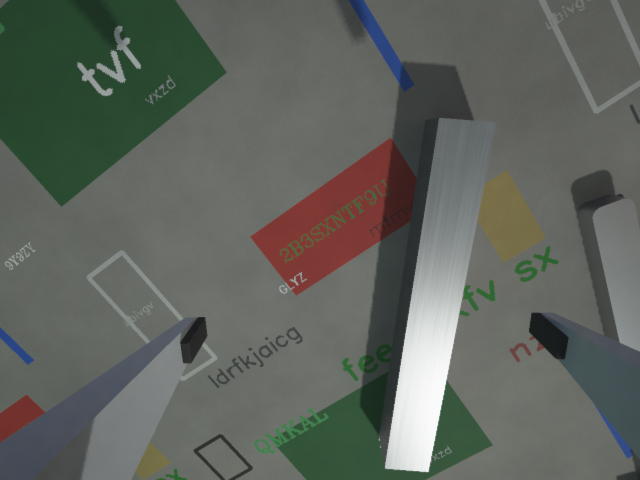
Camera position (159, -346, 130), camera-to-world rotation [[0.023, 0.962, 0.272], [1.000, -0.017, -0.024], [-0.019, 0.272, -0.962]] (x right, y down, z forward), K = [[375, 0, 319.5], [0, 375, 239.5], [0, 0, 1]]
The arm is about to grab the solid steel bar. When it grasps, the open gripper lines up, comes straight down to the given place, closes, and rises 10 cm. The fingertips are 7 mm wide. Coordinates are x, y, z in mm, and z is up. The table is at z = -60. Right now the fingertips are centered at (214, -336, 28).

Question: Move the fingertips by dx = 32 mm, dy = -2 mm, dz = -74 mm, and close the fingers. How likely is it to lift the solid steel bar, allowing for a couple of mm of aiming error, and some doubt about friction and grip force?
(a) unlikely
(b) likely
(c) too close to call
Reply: a

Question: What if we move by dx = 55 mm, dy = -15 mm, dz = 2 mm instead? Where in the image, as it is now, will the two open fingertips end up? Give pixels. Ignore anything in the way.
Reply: (177, 474) and (465, 473)

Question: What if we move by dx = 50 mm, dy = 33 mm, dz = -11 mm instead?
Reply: (318, 433) and (587, 431)
